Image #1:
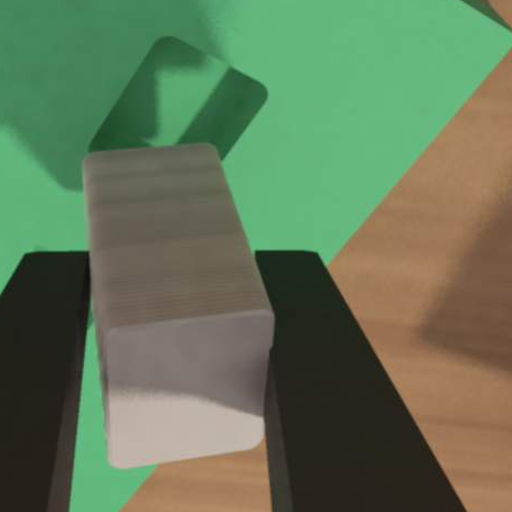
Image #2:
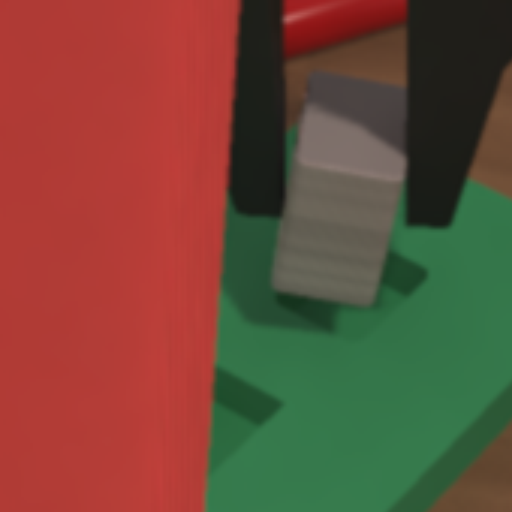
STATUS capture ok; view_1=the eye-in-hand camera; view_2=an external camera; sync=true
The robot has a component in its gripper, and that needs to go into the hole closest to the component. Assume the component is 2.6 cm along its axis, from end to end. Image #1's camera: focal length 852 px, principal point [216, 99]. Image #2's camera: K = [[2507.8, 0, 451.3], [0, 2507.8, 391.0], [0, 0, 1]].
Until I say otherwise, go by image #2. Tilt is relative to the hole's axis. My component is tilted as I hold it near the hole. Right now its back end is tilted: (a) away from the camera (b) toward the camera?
b

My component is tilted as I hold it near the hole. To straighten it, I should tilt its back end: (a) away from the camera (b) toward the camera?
a

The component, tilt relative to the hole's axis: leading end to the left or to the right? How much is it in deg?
Left, 7°

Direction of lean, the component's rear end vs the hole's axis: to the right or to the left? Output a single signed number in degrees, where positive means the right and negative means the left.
+7

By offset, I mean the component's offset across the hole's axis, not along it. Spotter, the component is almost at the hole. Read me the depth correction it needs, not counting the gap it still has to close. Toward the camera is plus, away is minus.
-5 mm

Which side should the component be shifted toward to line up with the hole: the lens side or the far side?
the far side

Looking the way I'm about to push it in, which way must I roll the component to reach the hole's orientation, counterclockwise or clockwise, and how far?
Clockwise, 31°.

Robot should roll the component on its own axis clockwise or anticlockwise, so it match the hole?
clockwise
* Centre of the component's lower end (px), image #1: [150, 212]
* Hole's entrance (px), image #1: [177, 122]
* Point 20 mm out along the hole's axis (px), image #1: [183, 220]
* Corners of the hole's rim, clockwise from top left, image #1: [162, 29], [274, 89], [190, 205], [82, 154]
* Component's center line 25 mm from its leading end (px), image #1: [187, 387]
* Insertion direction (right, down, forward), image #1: [-0.07, -0.48, 0.87]
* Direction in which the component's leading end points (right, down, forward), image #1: [-0.20, -0.52, 0.83]
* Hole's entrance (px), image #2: [352, 285]
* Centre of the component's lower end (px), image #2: [328, 252]
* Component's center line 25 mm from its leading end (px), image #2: [355, 128]
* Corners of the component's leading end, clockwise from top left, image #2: [284, 197], [384, 215], [373, 309], [269, 290]
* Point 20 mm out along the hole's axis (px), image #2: [356, 184]
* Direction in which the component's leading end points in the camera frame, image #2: [-0.19, 0.64, 0.75]
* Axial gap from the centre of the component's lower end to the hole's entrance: 11 mm
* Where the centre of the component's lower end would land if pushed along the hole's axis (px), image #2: [326, 308]
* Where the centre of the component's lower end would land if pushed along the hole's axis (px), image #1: [150, 159]

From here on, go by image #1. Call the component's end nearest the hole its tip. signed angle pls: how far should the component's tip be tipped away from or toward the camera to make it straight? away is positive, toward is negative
+3°
